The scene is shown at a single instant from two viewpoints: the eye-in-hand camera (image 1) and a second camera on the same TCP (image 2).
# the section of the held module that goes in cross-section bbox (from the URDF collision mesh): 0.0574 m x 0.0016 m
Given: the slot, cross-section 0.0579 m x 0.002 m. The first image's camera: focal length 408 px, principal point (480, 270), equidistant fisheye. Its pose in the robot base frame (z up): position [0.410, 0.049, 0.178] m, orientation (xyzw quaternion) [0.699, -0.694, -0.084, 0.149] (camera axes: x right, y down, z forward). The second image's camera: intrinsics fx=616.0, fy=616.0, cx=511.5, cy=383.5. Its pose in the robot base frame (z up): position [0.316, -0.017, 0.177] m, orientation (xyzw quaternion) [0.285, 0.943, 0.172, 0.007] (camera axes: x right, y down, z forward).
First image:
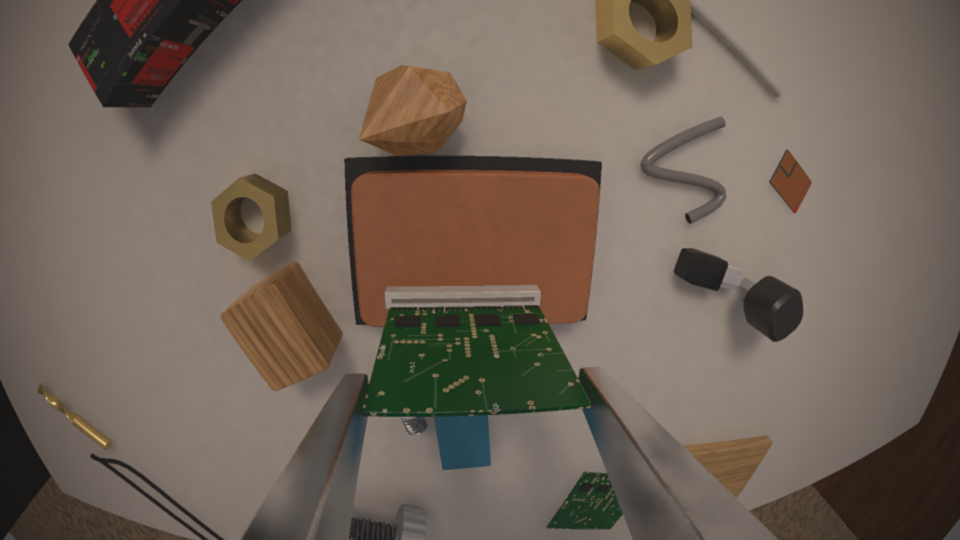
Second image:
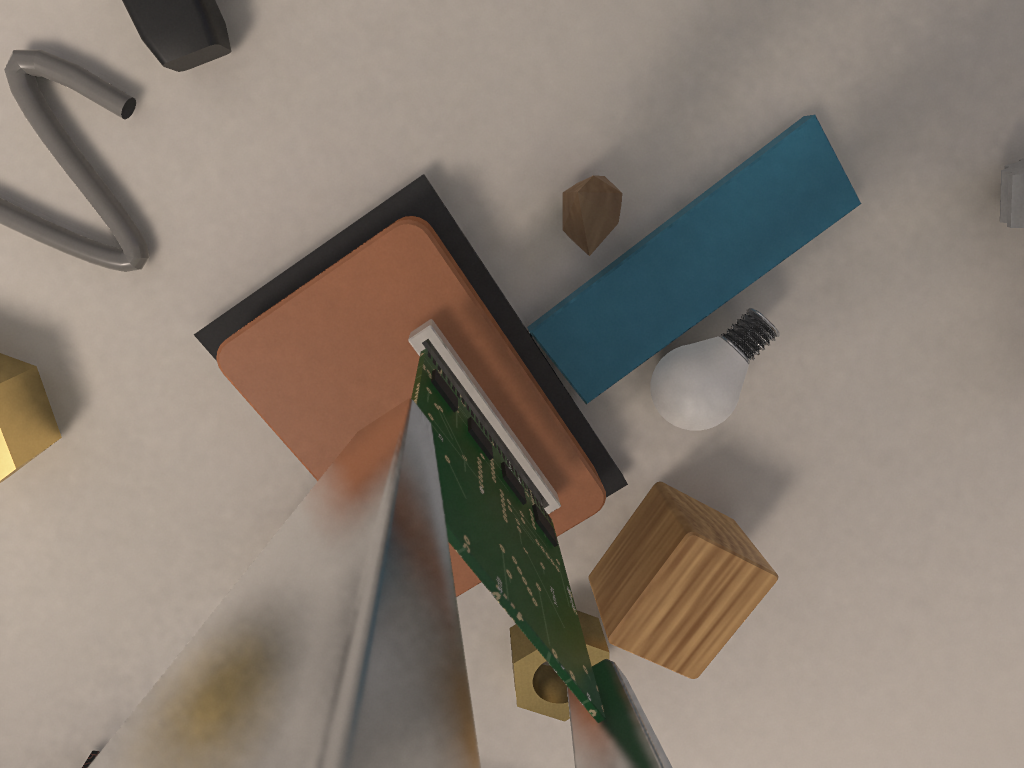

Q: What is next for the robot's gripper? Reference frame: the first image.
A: It's lined up and straight, so push it straight in.
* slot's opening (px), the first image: (463, 300)
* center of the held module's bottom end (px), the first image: (464, 308)
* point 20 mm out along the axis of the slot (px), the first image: (466, 322)
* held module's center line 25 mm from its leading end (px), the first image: (468, 339)
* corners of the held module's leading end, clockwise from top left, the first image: (391, 306), (536, 304), (535, 308), (392, 310)
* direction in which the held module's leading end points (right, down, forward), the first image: [-0.09, -0.32, 0.94]
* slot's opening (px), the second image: (489, 428)
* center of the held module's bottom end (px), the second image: (490, 440)
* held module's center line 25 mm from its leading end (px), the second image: (496, 488)
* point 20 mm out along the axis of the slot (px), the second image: (493, 462)
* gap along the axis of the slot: 7 mm
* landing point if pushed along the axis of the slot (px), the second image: (488, 428)
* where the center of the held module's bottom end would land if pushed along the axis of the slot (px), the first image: (463, 300)
